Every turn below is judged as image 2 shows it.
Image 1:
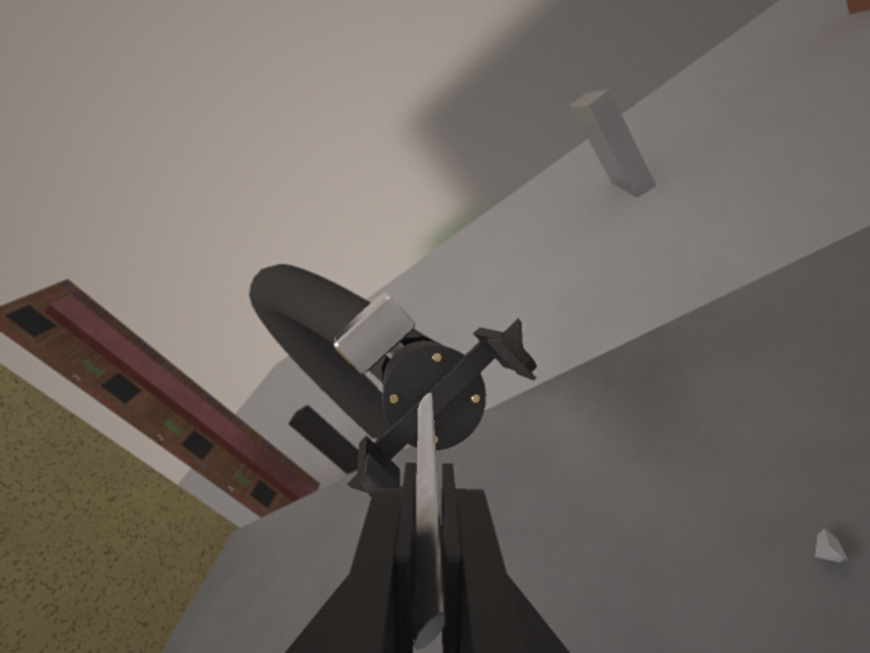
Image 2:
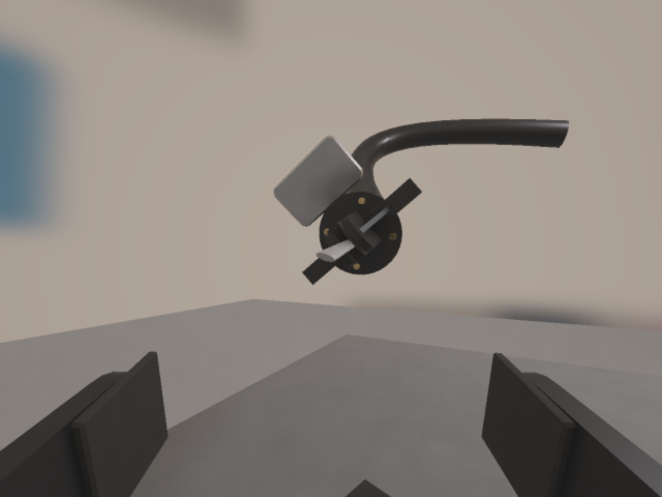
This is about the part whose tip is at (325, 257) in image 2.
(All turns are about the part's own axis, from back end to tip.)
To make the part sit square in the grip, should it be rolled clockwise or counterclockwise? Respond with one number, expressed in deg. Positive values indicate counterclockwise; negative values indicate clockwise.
-32
